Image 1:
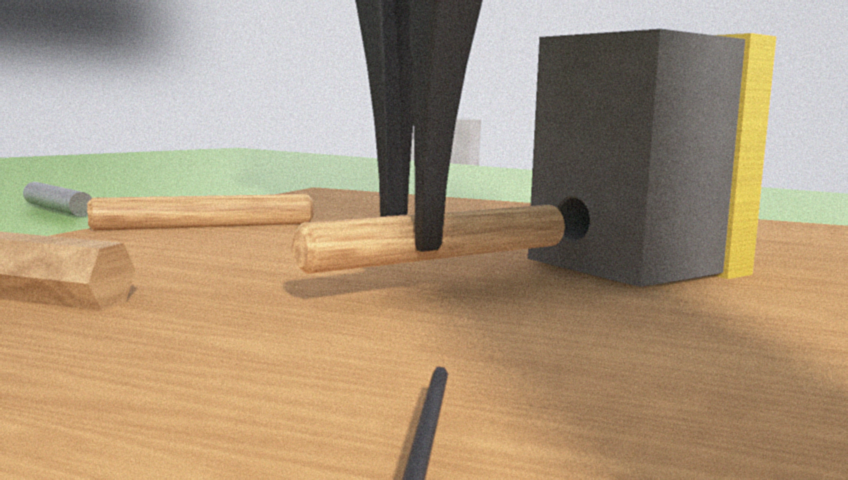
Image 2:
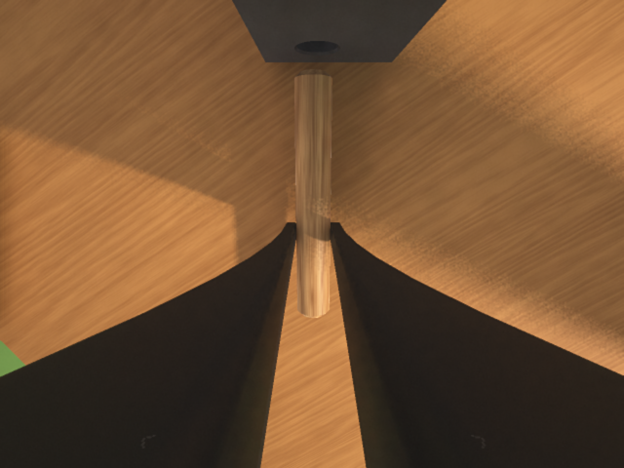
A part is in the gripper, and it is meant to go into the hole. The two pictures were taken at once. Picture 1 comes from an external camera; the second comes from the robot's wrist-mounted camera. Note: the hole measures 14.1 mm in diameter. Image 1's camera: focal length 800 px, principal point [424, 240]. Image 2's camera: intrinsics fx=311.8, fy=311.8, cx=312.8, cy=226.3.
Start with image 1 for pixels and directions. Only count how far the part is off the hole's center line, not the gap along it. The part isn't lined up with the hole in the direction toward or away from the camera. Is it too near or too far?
Too far
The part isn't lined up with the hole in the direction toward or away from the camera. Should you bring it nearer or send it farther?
Nearer
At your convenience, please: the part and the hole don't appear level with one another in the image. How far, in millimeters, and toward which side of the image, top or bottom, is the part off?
Toward the bottom, 1 mm
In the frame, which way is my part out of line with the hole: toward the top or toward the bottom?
bottom
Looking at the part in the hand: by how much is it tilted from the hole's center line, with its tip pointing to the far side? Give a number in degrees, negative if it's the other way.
0
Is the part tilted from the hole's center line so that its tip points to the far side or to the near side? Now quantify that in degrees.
0°
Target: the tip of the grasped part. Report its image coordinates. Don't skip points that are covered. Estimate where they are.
[553, 225]
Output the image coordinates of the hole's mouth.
[572, 219]
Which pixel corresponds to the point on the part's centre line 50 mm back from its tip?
[431, 236]
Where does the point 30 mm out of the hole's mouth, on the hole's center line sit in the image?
[504, 225]
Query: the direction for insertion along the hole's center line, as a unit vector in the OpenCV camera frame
[0.81, -0.08, 0.59]
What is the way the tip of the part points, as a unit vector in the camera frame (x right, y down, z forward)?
[0.81, -0.08, 0.59]
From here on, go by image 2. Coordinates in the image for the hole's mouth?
[317, 48]
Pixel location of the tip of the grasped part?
[313, 72]
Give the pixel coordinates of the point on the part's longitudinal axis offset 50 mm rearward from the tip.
[313, 212]
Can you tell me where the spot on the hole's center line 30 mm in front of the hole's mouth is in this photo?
[317, 140]
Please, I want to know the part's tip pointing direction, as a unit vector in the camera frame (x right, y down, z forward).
[0.00, -0.97, -0.24]
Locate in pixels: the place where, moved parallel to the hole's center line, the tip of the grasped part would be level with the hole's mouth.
[313, 50]
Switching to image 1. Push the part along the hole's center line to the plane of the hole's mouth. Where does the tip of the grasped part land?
[568, 223]
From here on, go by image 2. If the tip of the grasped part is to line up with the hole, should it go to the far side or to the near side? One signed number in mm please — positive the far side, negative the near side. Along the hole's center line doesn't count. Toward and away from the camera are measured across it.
-2
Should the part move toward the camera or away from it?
toward
